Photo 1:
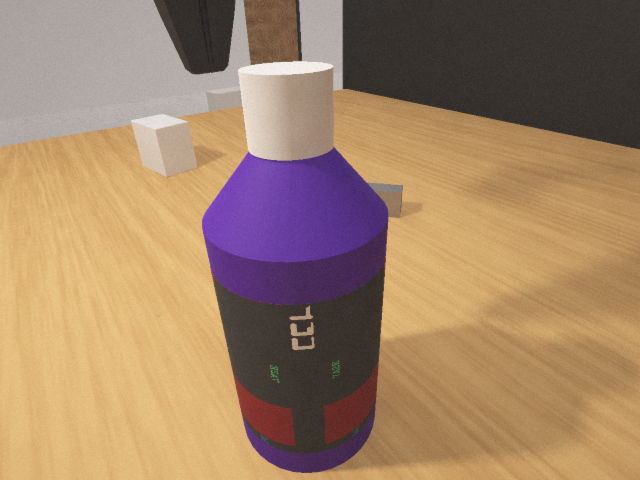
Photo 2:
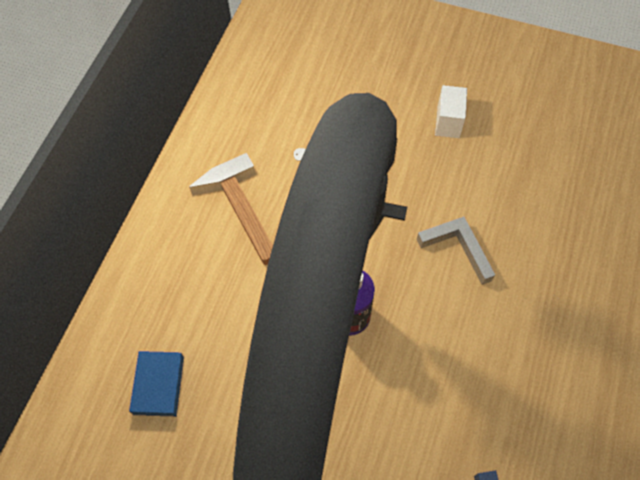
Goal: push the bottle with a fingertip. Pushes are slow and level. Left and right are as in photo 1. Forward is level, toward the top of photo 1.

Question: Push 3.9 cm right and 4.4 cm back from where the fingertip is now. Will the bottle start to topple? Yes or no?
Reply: Yes
